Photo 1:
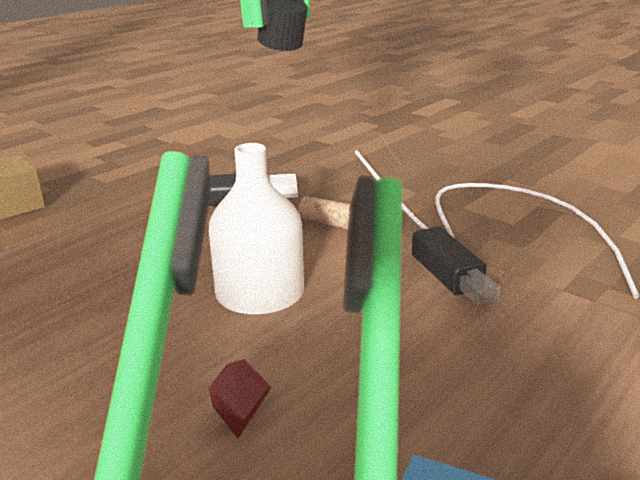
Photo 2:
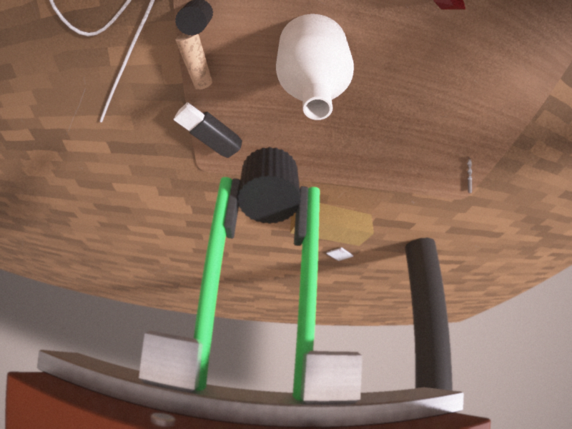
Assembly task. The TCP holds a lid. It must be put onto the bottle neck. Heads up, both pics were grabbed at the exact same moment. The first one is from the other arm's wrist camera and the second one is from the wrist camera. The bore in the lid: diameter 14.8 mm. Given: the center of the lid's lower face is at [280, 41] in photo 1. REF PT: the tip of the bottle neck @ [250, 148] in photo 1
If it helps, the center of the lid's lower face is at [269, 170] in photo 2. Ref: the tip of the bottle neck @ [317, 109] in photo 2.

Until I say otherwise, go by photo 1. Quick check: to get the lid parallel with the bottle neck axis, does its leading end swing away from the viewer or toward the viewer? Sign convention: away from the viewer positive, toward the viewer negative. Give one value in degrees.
-12

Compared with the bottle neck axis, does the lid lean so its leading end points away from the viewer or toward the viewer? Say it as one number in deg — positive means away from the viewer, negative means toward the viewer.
12

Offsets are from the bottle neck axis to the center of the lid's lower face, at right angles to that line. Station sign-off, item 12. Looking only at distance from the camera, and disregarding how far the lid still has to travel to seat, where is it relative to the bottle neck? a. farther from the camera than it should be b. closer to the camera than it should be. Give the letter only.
a

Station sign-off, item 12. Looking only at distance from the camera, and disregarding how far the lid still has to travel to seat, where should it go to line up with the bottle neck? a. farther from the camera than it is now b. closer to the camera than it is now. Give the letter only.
b

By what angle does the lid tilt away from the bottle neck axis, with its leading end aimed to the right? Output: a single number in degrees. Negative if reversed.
-8

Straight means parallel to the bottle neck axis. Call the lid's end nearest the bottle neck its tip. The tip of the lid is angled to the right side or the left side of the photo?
It is angled to the left side.
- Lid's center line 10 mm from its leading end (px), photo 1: [282, 17]
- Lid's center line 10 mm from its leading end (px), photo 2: [269, 189]
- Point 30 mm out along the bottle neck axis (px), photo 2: [320, 157]
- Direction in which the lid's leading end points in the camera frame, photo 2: [-0.03, -0.69, 0.72]
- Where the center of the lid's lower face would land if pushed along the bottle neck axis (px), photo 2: [277, 99]
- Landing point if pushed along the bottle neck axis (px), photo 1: [284, 138]
